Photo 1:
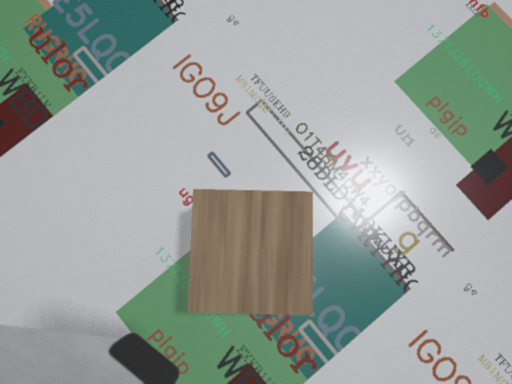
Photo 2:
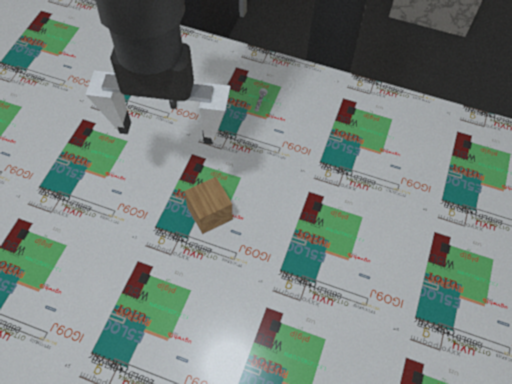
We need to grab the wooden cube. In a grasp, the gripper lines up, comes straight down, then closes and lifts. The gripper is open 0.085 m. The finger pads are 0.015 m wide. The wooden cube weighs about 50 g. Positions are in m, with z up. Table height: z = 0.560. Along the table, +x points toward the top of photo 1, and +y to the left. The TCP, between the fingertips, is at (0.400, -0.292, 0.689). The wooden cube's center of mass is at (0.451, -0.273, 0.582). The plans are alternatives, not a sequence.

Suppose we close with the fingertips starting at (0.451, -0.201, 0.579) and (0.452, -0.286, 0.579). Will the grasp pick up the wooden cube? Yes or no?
No

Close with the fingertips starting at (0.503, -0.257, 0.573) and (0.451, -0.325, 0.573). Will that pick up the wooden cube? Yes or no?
No

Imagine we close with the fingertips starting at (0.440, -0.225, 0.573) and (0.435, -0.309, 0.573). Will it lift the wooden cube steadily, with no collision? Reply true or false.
true
